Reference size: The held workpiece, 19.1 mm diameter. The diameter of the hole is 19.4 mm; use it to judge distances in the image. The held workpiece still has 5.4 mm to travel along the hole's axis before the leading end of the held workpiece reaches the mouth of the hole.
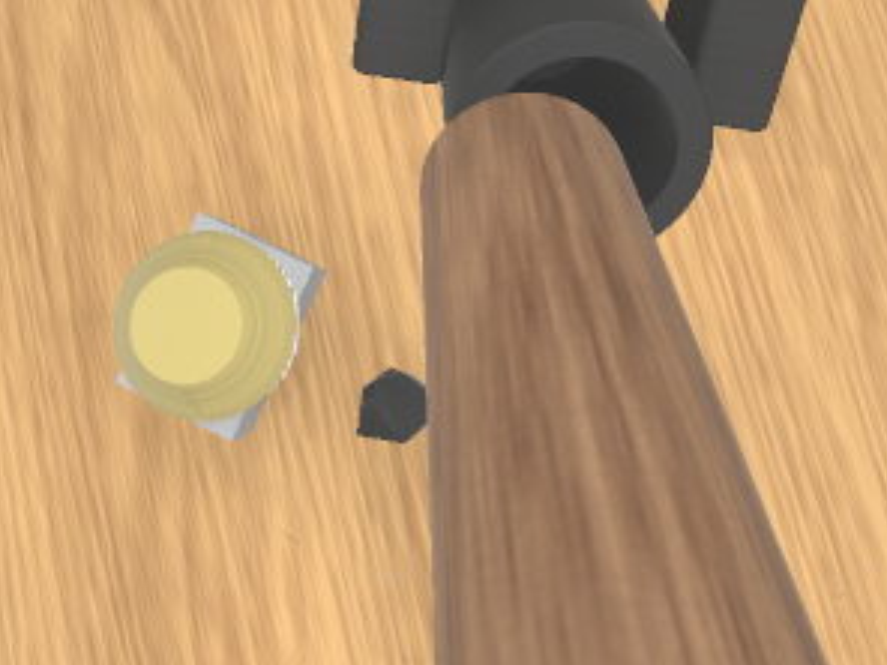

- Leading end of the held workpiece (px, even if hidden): (520, 177)
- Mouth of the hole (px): (580, 148)
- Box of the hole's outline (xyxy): [482, 56, 678, 235]
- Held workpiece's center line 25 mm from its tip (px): (551, 325)
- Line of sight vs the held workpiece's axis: 27 degrees
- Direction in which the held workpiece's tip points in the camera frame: [0.00, -0.39, 0.92]
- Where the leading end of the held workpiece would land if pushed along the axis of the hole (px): (515, 153)
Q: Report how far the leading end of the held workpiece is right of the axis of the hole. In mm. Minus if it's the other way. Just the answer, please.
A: -6.3
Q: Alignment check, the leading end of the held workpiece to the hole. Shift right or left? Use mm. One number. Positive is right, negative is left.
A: +6.3
